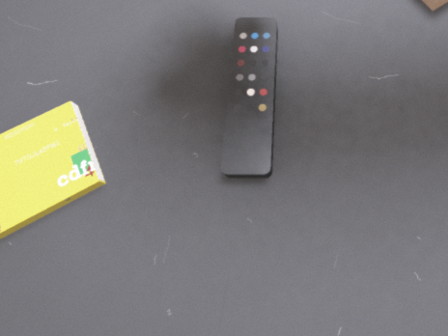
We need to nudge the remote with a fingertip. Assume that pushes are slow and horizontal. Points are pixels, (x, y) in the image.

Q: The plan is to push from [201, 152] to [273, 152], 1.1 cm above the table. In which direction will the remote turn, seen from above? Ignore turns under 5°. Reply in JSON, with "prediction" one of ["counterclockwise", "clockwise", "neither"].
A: {"prediction": "counterclockwise"}
